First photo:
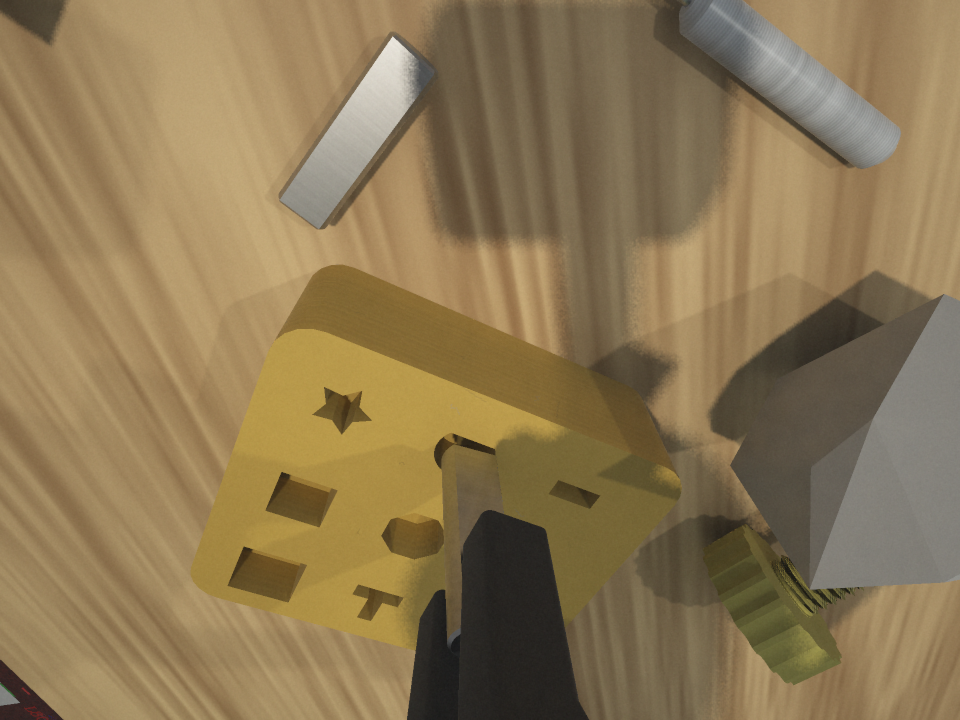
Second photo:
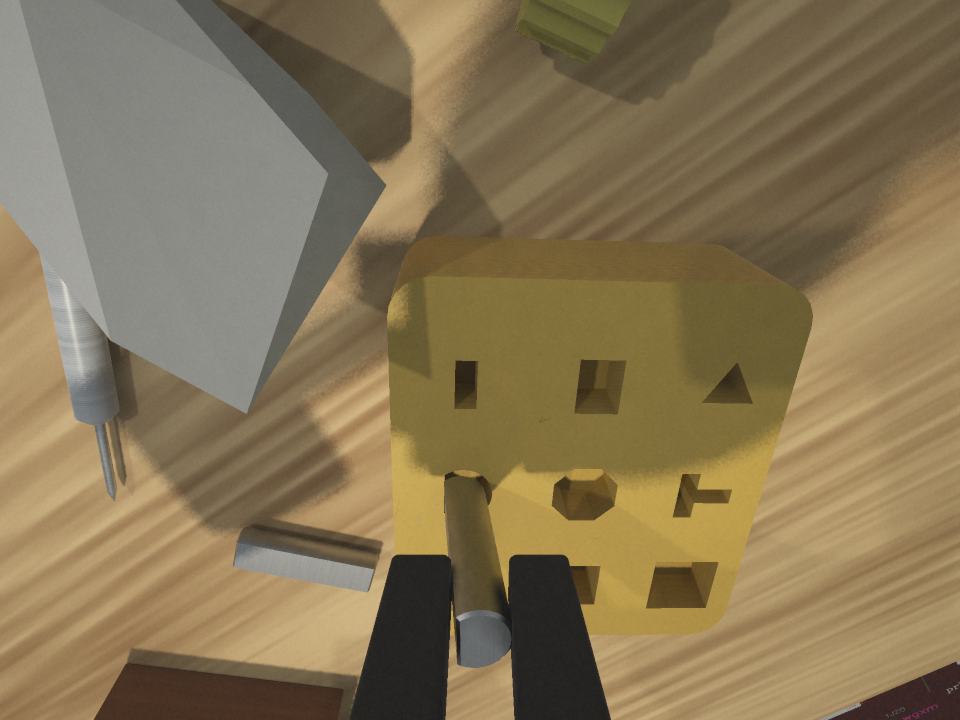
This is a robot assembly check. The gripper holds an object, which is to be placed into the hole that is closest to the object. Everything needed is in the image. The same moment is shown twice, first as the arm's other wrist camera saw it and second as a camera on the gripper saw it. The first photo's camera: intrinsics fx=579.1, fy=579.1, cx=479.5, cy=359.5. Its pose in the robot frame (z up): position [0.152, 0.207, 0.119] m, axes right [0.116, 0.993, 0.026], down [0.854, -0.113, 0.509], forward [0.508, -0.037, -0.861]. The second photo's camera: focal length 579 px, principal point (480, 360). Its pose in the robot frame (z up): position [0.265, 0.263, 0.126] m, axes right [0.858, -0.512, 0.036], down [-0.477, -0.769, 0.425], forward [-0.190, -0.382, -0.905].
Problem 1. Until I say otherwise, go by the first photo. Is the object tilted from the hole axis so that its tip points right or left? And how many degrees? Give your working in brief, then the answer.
Tip at (468, 458)
10 mm back along its center line: (472, 498)
If it were straight, that would be at (469, 495)
The difference has a component of 2.9 px right
At about 5.54 px/mm, that's 2.9 / 5.54 = 0.5 mm
Its rear end leans asin(0.5 / 10) = 3° that way, so its tip points left
Final answer: left, 3°

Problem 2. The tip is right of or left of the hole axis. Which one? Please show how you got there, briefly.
Tip at (468, 458), hole at (464, 454)
Gap along the axis ≈ 1.7 mm
Pushed straight in, it lands at (468, 453)
Its miss has a component of 4.0 px right
Scale that way ≈ 5.06 px/mm
Offset = 4.0 / 5.06 = 0.8 mm
Final answer: right

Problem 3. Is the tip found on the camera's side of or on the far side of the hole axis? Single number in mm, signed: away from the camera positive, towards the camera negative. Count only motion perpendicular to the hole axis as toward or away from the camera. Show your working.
The first photo: tip at (468, 458), hole at (464, 454)
The second photo: tip at (459, 497), hole at (462, 494)
Let g be the gap along the axis, d the offset away from the first photo's camera, and s the offset to the right in the first photo
s ≈ 0.8 mm
In the first photo it looks 0.8 mm out along the axis: 0.64 g + 0.77 d = 0.8
In the second photo it looks 0.6 mm out along the axis: 0.62 g - 0.32 d - 0.72 s = 0.6
Solving: g = 1.7 mm, d = -0.4 mm
Final answer: -0.4

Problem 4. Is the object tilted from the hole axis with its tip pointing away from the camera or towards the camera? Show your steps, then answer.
If it were straight, the object would be seen about 40° from end-on
It's seen about 46° from end-on
Its rear end leans 46 - 40 = 6° away from the camera, so its tip points towards the camera
Final answer: towards
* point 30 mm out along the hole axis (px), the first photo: (465, 581)
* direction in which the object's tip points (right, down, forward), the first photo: [-0.08, -0.59, 0.80]
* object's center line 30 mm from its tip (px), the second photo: (473, 607)
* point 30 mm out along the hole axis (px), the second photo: (464, 614)
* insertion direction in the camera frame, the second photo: [-0.04, -0.42, 0.90]
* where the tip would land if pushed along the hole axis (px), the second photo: (459, 492)

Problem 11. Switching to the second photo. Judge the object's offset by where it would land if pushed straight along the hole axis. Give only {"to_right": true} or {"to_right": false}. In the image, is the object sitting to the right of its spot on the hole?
{"to_right": false}

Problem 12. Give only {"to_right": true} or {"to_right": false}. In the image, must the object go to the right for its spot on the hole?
{"to_right": true}
